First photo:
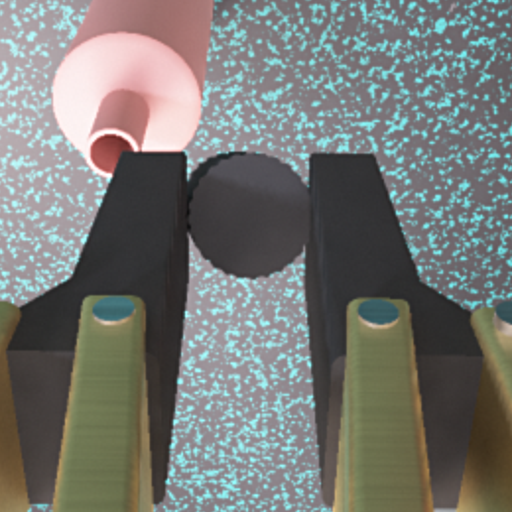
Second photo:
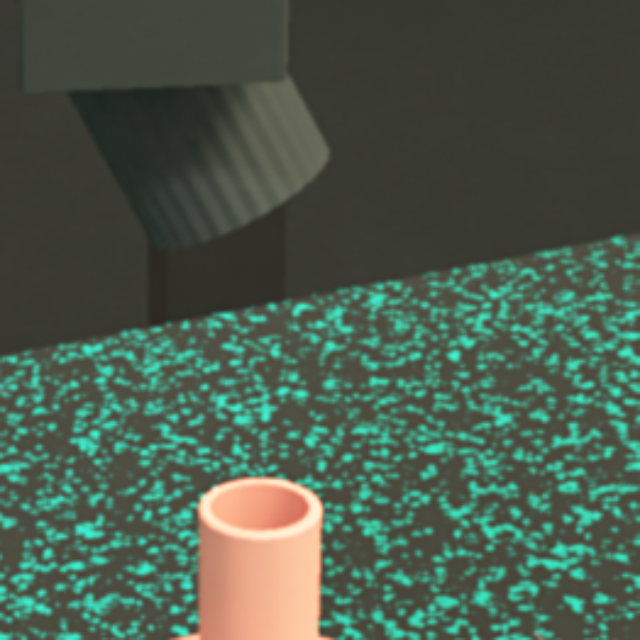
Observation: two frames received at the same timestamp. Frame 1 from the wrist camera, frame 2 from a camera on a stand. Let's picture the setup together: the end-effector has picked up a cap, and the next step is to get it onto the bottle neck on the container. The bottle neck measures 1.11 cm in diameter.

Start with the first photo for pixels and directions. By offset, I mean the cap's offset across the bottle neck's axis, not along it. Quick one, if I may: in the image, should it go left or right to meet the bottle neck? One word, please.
left
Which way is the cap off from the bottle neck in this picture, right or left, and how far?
Right, 24.1 mm
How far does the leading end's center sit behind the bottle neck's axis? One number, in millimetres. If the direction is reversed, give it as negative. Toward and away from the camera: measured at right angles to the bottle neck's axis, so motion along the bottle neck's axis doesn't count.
-5.5
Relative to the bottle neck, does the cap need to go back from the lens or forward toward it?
Back from the lens, 5.5 mm.
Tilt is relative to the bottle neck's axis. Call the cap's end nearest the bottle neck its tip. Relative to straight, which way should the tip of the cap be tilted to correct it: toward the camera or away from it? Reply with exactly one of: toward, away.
toward
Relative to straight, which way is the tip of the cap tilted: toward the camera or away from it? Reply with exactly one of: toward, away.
away
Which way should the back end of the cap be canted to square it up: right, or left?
It should be canted left.
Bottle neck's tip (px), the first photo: [112, 154]
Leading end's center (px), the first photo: [233, 203]
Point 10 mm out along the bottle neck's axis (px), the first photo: [105, 178]
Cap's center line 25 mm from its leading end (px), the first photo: [248, 214]
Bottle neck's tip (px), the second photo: [259, 506]
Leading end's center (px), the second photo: [239, 197]
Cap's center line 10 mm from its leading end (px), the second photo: [191, 110]
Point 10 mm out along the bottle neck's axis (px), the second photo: [261, 414]
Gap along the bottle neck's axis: 21.1 mm
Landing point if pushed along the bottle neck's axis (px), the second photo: [237, 386]
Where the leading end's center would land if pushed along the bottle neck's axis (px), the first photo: [235, 150]
